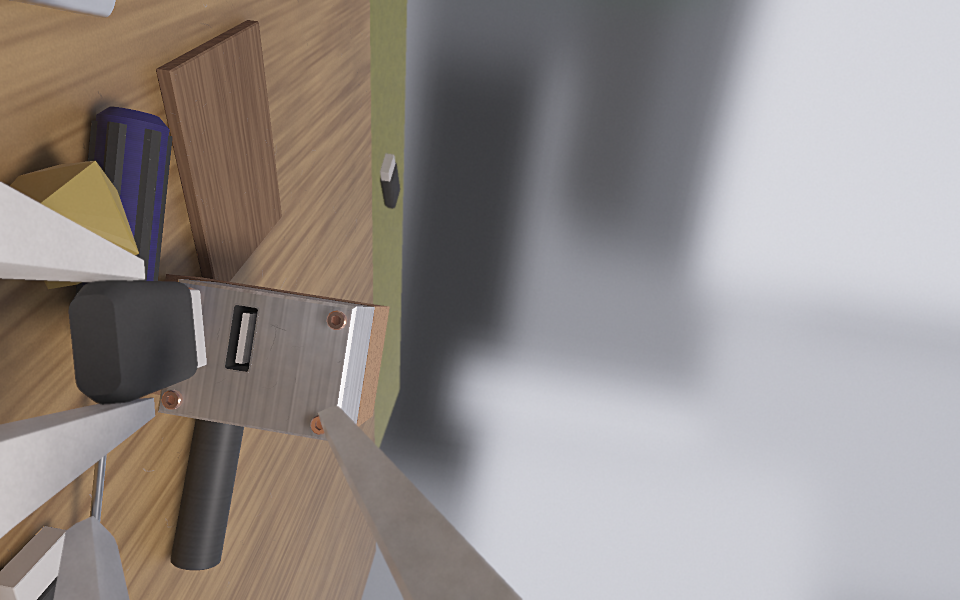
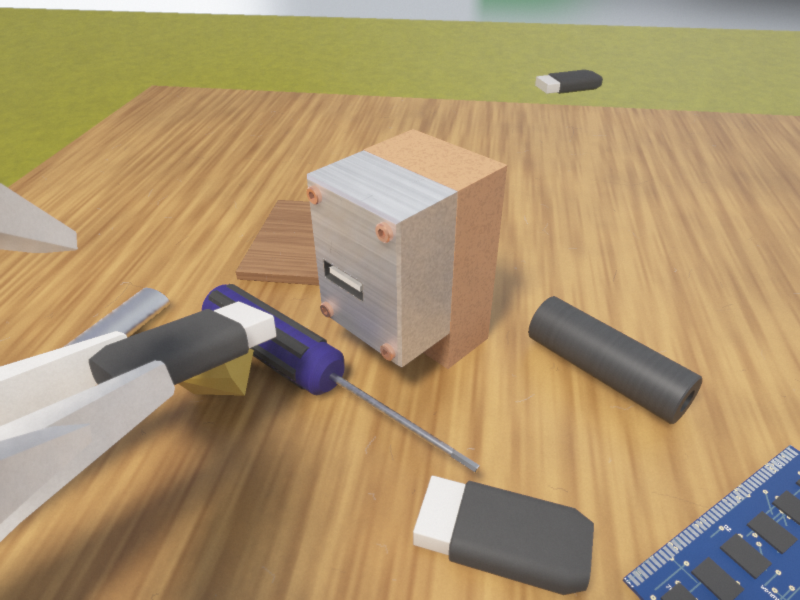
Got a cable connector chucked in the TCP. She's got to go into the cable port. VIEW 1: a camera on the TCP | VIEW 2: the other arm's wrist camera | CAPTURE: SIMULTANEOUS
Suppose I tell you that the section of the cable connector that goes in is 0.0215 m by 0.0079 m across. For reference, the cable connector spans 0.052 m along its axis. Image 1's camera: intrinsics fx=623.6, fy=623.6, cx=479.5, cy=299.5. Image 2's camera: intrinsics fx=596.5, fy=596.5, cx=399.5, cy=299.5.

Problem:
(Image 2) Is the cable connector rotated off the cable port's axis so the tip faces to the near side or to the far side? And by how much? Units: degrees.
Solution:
Far side, 7 degrees

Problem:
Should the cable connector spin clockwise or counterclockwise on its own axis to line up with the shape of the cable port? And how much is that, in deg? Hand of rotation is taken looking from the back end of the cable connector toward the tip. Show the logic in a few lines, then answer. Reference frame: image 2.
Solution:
Across its tip, its midline runs from [255, 308] to [259, 328]
Matched to the cable port, that would run from [257, 309] to [257, 327]
So it's rolled about 14° counterclockwise
Answer: Clockwise, 14 degrees

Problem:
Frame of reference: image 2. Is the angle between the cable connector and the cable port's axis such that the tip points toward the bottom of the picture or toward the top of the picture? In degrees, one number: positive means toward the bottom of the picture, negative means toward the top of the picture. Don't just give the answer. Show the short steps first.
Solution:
Tip at [257, 318]
50 mm back along its center line: [111, 376]
If it were straight, that would be at [116, 396]
The difference has a component of 19.5 px toward the top of the picture
At about 3.42 px/mm, that's 19.5 / 3.42 = 5.7 mm
Its back end leans asin(5.7 / 50) = 7° that way, so its tip points toward the bottom of the picture
Answer: +7

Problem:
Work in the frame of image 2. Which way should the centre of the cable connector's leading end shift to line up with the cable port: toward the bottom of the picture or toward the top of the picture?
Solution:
Down

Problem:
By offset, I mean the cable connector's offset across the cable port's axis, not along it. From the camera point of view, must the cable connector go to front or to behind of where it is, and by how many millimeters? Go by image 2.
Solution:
To front, 3.3 mm

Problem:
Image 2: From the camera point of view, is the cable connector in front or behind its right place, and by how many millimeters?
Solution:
Behind, 3.3 mm
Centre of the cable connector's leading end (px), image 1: [189, 328]
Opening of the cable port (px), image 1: [241, 338]
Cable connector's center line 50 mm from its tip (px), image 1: [100, 344]
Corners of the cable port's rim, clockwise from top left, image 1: [234, 304], [258, 308], [248, 372], [224, 368]
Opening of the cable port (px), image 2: [343, 280]
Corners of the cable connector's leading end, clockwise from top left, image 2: [238, 301], [273, 315], [277, 337], [242, 321]
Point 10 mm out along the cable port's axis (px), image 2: [322, 292]
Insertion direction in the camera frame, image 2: [0.71, -0.44, 0.55]
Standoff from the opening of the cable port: 35.1 mm
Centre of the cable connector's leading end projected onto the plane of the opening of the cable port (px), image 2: [335, 275]
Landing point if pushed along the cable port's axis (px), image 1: [243, 325]

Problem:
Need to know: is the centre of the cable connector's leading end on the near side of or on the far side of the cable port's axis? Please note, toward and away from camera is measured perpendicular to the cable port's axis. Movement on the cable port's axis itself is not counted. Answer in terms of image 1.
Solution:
Near side
